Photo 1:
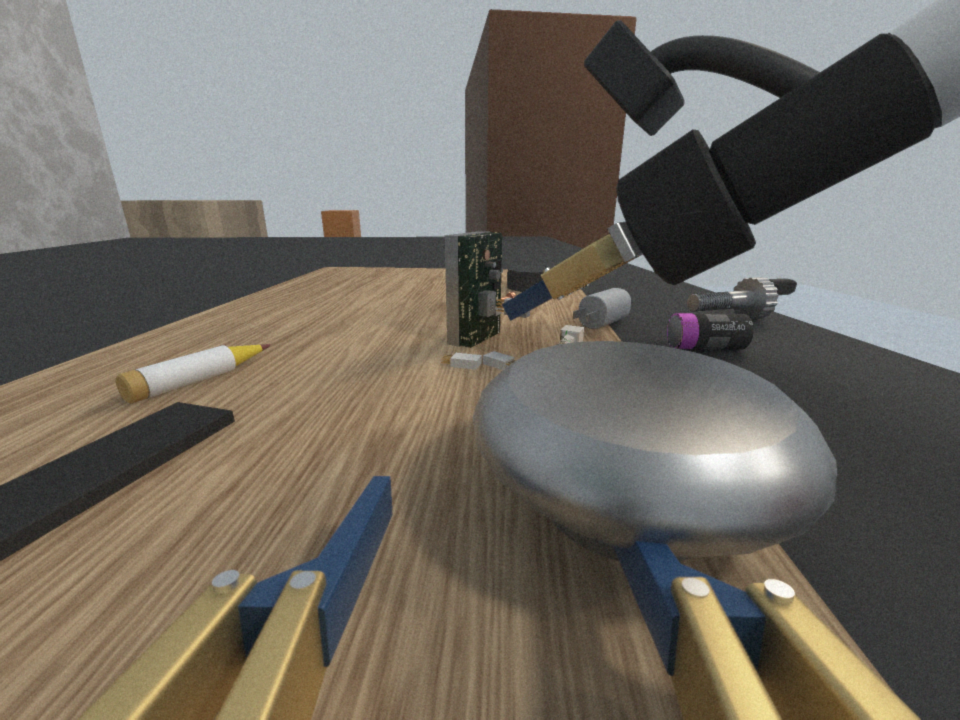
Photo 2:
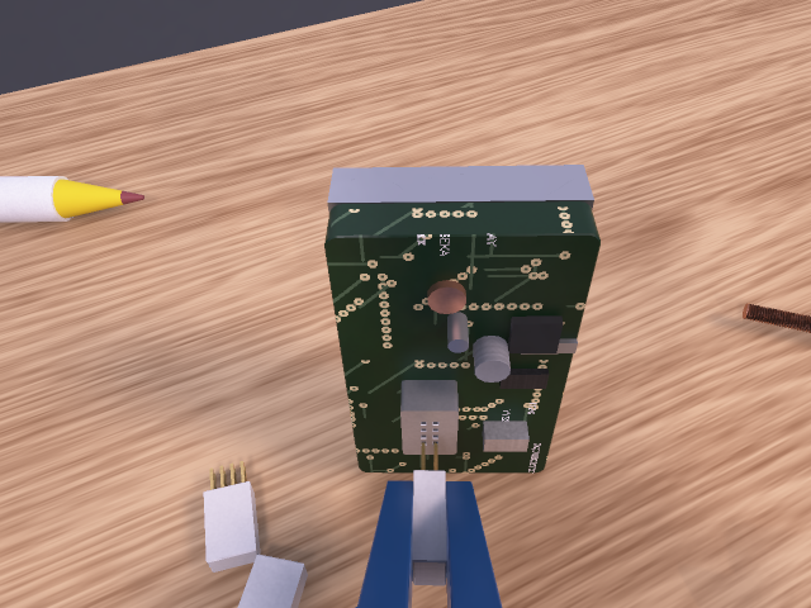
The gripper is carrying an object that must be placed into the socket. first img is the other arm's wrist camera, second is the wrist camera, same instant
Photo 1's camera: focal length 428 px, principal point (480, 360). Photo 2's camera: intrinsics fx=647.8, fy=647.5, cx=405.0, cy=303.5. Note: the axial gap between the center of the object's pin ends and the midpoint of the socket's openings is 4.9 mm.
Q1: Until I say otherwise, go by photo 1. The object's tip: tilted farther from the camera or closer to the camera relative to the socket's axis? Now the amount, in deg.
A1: 0°

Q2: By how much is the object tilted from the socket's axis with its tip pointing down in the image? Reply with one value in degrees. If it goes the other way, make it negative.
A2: 0
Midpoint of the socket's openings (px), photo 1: (491, 304)
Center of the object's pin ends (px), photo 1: (497, 304)
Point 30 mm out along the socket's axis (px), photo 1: (529, 309)
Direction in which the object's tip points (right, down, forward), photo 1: [-0.85, -0.19, 0.49]
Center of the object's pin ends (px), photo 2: (429, 453)
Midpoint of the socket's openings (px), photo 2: (429, 433)
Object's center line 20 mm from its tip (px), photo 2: (429, 548)
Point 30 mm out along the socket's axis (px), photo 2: (431, 576)
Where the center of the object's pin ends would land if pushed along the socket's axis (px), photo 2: (429, 433)
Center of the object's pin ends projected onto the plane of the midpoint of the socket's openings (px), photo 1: (491, 304)
